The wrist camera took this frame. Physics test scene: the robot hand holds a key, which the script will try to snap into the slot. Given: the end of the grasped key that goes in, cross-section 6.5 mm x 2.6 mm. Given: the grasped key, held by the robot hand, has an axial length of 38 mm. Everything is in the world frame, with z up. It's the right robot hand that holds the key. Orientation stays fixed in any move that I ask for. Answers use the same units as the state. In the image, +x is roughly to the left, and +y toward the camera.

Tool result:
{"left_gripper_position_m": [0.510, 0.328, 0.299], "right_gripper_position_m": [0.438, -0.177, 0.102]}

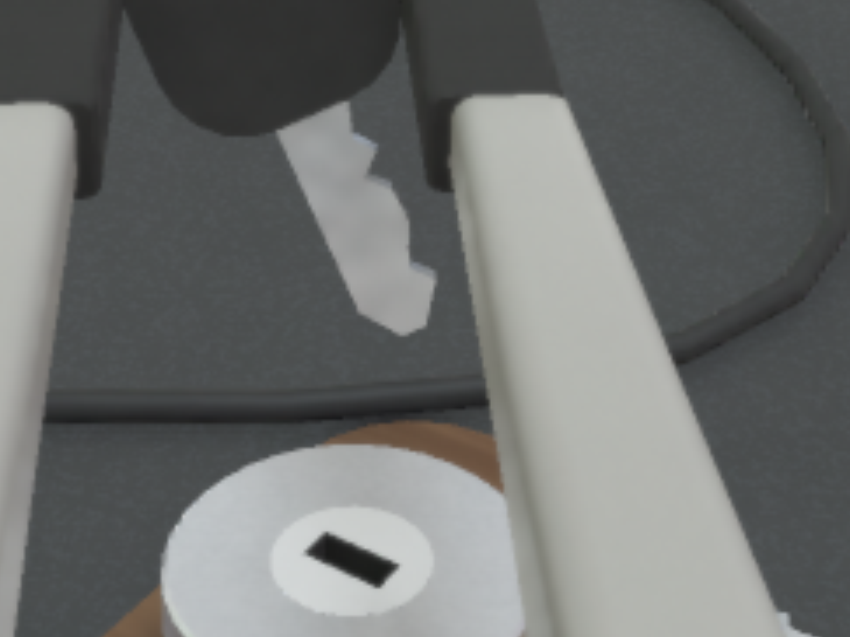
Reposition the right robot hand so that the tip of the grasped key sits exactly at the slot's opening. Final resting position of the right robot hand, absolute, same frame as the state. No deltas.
[0.443, -0.168, 0.087]
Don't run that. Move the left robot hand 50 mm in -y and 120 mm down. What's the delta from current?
[0.000, -0.050, -0.120]
